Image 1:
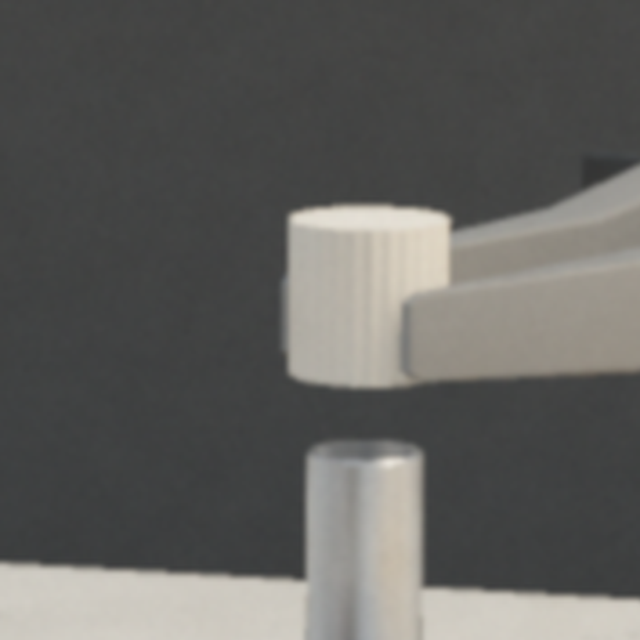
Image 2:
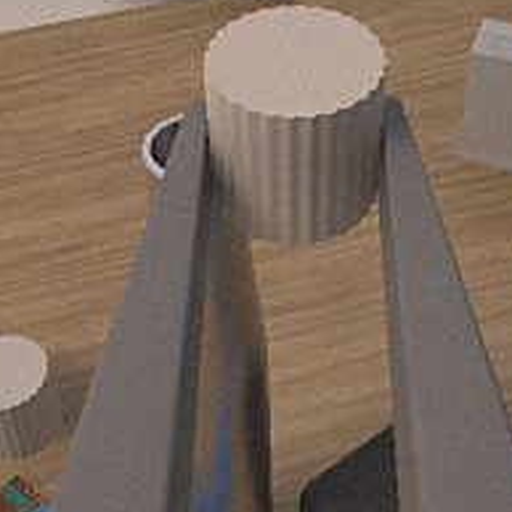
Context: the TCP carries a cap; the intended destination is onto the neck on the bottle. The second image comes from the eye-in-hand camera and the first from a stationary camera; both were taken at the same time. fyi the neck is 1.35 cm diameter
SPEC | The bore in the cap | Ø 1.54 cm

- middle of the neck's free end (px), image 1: (365, 451)
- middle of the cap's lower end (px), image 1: (367, 372)
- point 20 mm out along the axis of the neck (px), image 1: (367, 278)
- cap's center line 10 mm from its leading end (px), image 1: (368, 289)
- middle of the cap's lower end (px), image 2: (295, 184)
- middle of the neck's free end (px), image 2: (193, 146)
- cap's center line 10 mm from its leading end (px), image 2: (295, 119)
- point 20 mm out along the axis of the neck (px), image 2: (181, 18)
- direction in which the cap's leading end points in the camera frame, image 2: [0.00, 0.72, 0.69]
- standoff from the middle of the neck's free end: 0.6 cm
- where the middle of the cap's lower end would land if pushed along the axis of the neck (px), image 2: (295, 220)
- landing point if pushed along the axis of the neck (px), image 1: (367, 421)
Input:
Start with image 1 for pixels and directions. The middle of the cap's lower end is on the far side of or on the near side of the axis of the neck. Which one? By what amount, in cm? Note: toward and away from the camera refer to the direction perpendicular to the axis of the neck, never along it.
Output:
1.9 cm to the far side
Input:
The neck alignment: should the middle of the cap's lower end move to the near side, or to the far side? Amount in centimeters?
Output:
1.9 cm to the near side
